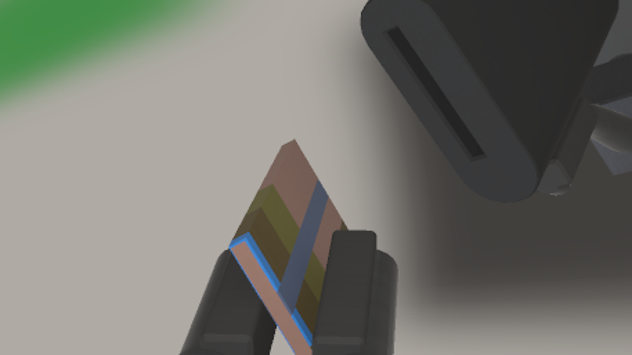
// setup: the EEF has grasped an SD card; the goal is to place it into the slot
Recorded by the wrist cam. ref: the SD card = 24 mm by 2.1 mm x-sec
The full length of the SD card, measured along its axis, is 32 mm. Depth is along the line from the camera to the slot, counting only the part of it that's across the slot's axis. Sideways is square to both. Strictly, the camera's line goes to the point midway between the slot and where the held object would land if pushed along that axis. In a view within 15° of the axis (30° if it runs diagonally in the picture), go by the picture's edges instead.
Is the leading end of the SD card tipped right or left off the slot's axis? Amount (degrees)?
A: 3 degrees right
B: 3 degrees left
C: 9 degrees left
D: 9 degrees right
C

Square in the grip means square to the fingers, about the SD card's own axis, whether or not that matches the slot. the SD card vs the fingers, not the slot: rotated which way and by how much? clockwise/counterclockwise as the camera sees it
counterclockwise, 30°

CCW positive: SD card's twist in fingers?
+30°

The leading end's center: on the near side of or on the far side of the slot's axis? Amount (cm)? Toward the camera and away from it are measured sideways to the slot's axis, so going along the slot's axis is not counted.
far side, 1.16 cm

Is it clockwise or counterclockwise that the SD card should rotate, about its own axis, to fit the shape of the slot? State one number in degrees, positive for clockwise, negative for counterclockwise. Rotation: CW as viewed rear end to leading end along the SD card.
-3

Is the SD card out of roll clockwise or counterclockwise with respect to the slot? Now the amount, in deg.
clockwise, 3 degrees

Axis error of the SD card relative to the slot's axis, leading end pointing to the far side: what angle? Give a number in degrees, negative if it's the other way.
+31

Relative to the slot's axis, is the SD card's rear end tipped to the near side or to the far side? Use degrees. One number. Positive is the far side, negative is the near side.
-31

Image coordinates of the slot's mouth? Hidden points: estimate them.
(435, 95)

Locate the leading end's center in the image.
(330, 213)

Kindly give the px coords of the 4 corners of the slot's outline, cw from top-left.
(385, 33), (396, 28), (483, 155), (471, 159)

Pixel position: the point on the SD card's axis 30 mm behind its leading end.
(298, 328)

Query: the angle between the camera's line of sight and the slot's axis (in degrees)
44 degrees

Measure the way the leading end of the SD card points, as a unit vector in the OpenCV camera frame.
[0.01, -0.16, 0.99]

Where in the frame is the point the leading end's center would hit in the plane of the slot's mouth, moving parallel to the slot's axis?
(391, 129)

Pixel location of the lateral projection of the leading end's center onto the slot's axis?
(376, 180)
